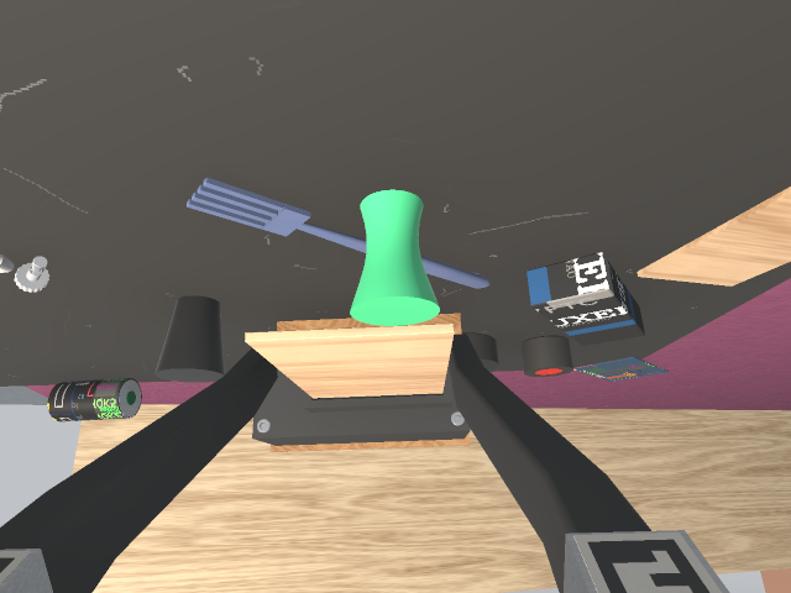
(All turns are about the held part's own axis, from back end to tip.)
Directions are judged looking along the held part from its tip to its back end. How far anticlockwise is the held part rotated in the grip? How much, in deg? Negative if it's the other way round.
0
